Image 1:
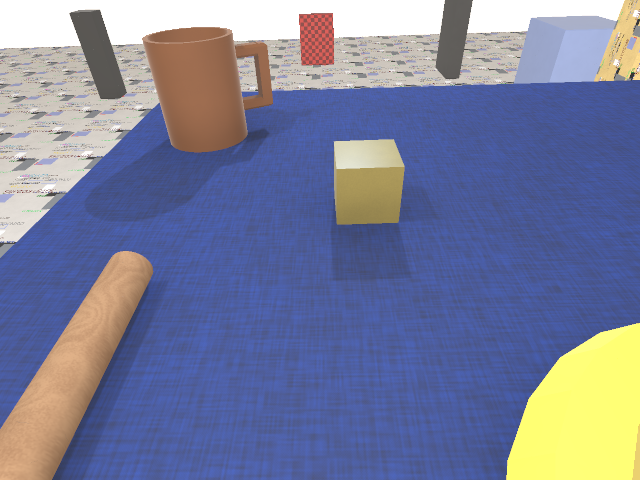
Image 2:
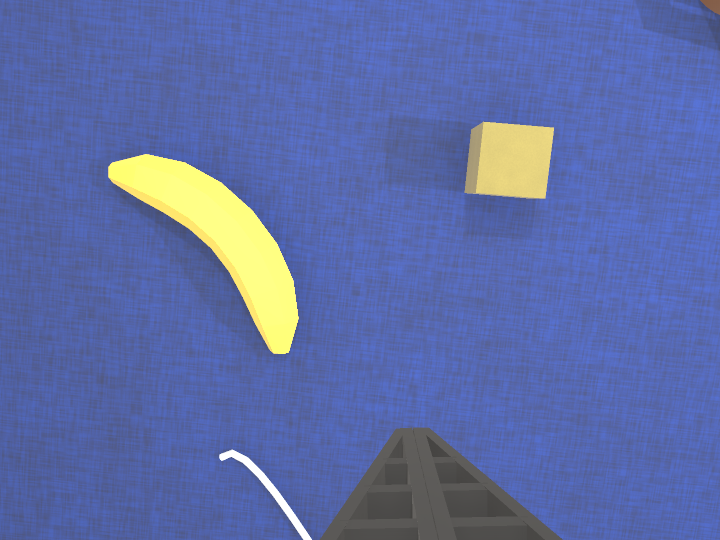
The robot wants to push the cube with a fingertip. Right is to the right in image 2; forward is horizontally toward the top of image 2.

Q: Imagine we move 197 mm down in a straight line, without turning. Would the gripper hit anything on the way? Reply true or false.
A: false
